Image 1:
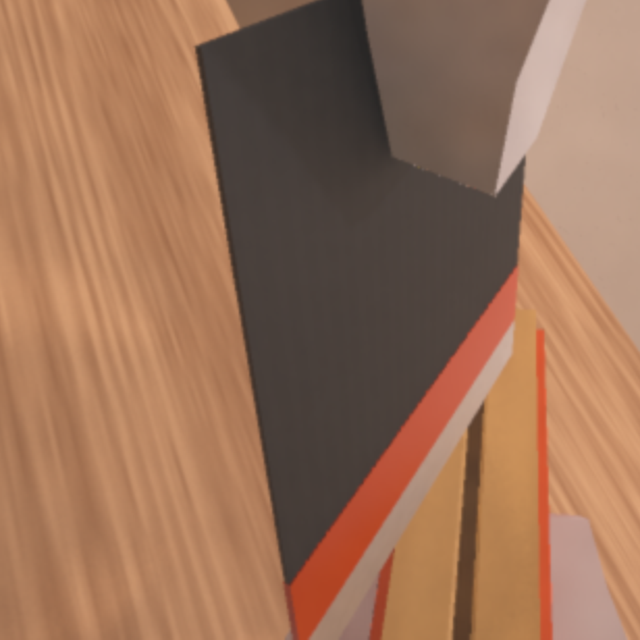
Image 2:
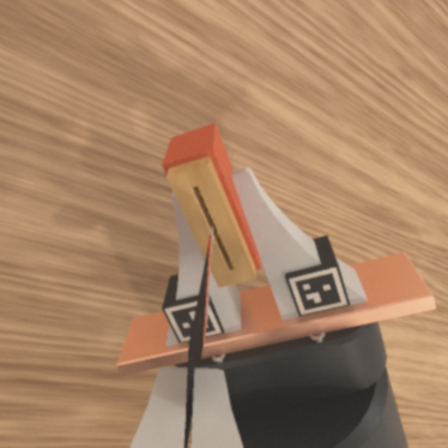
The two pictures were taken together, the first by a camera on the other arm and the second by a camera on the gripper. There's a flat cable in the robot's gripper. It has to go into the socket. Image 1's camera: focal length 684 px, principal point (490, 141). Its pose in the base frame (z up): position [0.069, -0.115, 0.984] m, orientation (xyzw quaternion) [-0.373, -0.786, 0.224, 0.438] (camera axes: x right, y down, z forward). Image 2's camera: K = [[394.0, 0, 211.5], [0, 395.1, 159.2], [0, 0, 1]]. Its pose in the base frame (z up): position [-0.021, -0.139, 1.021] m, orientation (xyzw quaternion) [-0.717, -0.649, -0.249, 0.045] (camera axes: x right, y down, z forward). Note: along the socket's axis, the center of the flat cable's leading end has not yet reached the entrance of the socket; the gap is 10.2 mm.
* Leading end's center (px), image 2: (209, 275)

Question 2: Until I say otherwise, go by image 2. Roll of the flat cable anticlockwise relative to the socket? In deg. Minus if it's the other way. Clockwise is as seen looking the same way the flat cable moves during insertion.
-23
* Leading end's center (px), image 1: (430, 481)
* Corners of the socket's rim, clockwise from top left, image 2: (192, 188), (197, 186), (233, 269), (229, 271)
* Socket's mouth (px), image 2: (214, 231)
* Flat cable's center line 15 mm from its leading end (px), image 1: (431, 325)
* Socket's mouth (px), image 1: (471, 481)
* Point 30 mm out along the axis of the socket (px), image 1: (488, 230)
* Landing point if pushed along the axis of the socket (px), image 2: (211, 249)

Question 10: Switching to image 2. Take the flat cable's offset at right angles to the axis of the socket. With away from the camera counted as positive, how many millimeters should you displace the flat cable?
-6.4 mm

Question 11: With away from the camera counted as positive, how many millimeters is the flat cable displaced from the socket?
6.4 mm

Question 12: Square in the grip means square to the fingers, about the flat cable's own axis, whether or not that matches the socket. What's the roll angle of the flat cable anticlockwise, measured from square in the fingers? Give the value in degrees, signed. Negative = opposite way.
0
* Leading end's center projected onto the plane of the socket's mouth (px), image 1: (430, 547)

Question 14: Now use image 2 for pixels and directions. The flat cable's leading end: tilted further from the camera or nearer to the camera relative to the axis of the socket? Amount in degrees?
7° further

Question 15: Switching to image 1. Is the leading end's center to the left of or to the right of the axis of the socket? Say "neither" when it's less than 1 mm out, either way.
Left

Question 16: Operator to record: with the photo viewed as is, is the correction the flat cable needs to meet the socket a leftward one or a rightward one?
Rightward
